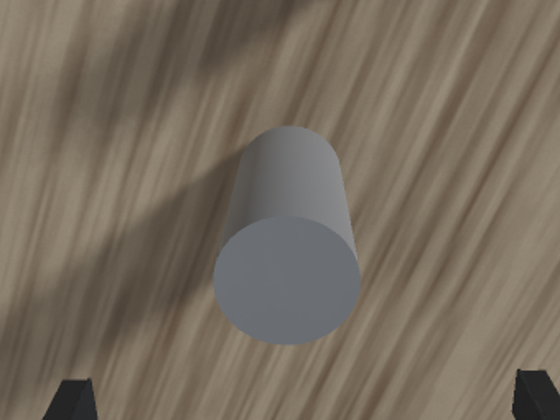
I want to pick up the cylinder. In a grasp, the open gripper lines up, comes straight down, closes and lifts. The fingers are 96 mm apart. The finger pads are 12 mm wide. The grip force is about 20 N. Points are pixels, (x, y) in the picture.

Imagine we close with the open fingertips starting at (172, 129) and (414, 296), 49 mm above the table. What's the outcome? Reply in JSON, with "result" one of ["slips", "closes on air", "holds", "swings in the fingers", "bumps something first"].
{"result": "holds"}
